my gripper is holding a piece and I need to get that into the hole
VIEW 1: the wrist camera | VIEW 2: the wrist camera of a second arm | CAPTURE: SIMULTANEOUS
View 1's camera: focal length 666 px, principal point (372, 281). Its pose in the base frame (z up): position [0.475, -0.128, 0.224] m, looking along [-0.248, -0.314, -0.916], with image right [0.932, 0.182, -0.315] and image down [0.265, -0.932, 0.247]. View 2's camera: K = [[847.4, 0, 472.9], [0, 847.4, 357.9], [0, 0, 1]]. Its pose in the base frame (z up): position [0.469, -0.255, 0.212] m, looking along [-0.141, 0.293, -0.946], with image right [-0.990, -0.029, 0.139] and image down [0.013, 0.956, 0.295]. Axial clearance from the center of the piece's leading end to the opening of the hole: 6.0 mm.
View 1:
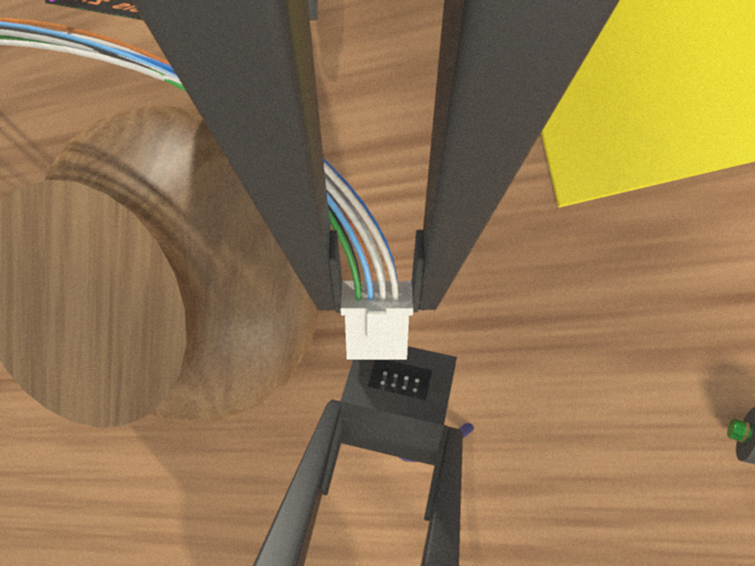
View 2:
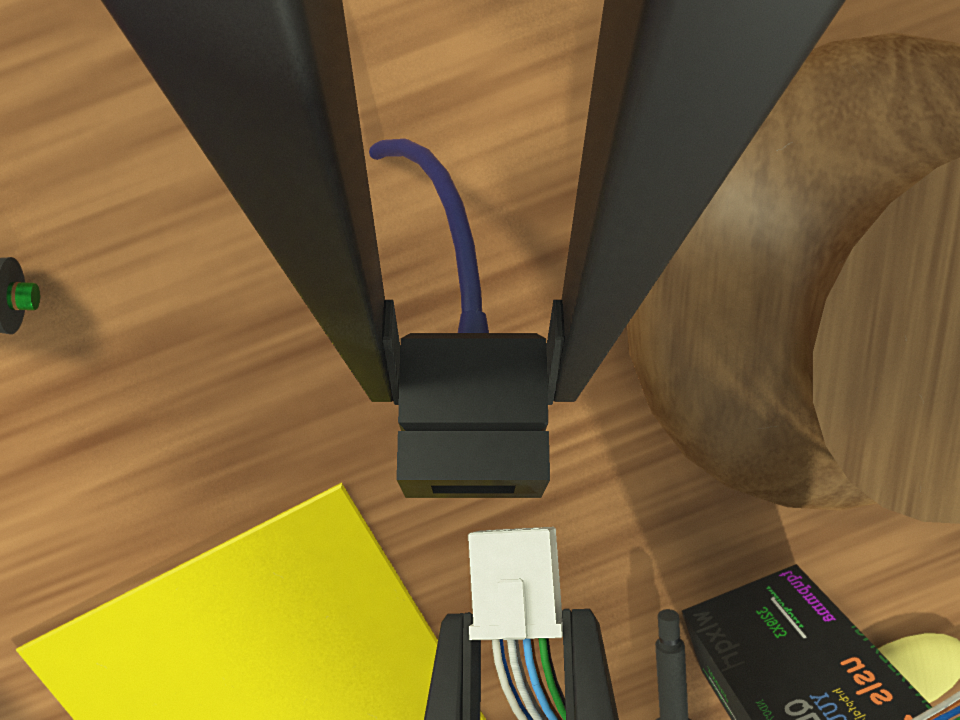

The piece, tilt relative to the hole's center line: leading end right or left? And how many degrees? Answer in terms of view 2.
left, 3°
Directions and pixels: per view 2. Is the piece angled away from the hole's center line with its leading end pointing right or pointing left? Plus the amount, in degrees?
left, 3°
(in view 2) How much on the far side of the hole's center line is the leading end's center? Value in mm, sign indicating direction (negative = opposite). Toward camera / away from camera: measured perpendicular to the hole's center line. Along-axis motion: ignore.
3.2
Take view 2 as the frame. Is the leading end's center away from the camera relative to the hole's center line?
yes
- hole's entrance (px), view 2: (473, 489)
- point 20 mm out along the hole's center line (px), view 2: (473, 619)
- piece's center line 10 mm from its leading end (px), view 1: (376, 315)
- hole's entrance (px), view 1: (400, 378)
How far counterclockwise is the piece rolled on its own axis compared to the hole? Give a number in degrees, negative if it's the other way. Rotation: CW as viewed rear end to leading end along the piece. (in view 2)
14
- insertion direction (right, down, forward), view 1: [-0.02, 0.61, 0.80]
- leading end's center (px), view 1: (376, 346)
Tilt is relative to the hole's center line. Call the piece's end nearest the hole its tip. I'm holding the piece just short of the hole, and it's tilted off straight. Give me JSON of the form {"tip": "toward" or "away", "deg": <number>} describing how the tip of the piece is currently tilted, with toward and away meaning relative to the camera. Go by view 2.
{"tip": "toward", "deg": 9}
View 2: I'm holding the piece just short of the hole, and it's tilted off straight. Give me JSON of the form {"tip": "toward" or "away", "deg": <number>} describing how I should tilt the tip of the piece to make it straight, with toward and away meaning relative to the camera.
{"tip": "away", "deg": 9}
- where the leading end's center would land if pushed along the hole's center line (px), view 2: (512, 492)
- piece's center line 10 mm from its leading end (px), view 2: (516, 593)
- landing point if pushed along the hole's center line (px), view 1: (376, 360)
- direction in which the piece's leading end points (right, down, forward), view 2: [-0.06, -0.99, 0.16]
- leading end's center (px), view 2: (512, 529)
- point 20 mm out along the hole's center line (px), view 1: (405, 330)
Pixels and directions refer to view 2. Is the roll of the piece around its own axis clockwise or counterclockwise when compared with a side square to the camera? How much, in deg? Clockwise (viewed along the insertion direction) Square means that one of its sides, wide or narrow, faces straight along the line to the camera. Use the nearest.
counterclockwise, 11°
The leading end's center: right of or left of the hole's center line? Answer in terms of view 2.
right
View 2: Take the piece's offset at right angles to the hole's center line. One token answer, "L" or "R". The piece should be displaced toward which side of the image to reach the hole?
L
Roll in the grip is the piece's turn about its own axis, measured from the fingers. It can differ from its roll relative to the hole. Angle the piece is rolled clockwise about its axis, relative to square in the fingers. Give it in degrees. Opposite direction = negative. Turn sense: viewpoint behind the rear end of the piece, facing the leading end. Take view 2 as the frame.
0
